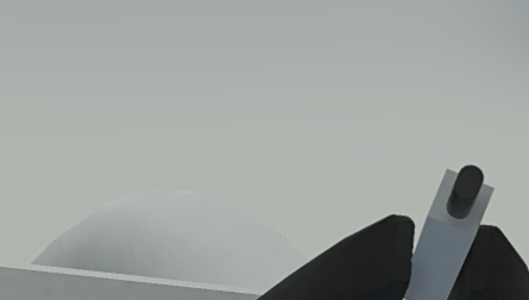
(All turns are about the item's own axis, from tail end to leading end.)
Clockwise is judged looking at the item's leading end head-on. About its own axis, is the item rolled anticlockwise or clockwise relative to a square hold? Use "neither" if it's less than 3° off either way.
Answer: Clockwise
